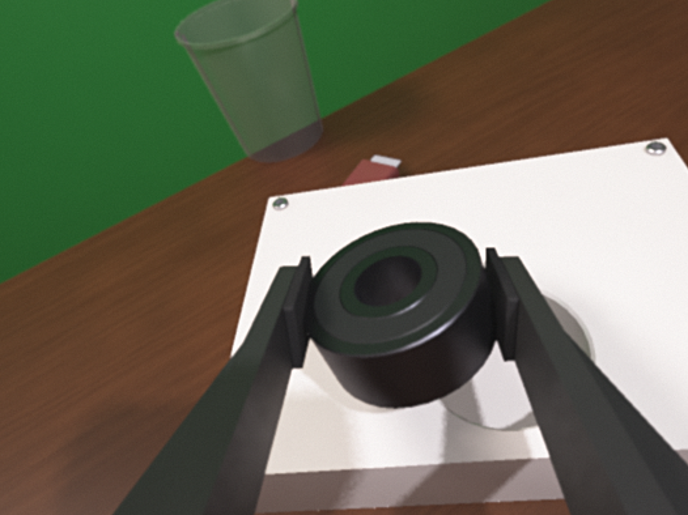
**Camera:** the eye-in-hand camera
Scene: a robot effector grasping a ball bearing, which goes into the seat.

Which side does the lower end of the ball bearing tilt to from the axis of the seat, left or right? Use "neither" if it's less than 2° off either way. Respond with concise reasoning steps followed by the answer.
Lower end at [411, 332]
10 mm back along its center line: [398, 303]
If it were straight, that would be at [404, 307]
The difference has a component of 6.5 px left
At about 4.46 px/mm, that's 6.5 / 4.46 = 1.5 mm
Its upper end leans asin(1.5 / 10) = 9° that way, so its lower end points right
So: right
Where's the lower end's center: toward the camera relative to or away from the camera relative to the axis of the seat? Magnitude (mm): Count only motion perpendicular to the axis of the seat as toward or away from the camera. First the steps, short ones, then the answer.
Lower end at [411, 332], seat at [502, 347]
Gap along the axis ≈ 13.4 mm
Pushed straight in, it lands at [418, 361]
Its miss has a component of 5.2 px toward the camera
Scale that way ≈ 3.43 px/mm
Offset = 5.2 / 3.43 = 1.5 mm
So: 1.5 mm toward
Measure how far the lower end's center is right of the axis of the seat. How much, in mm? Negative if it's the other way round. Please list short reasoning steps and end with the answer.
Lower end at [411, 332], seat at [502, 347]
Gap along the axis ≈ 13.4 mm
Pushed straight in, it lands at [418, 361]
Its miss has a component of 84.7 px left
Scale that way ≈ 3.98 px/mm
Offset = 84.7 / 3.98 = 21.3 mm
So: -21.3
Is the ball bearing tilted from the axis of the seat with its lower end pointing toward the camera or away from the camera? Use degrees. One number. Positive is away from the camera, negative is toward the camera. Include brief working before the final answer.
Lower end at [411, 332]
10 mm back along its center line: [398, 303]
If it were straight, that would be at [404, 307]
The difference has a component of 5.0 px away from the camera
At about 3.57 px/mm, that's 5.0 / 3.57 = 1.4 mm
Its upper end leans asin(1.4 / 10) = 8° that way, so its lower end points toward the camera
So: -8
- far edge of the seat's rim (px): [489, 284]
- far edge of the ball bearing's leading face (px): [410, 275]
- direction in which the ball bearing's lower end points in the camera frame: [0.34, 0.73, 0.59]
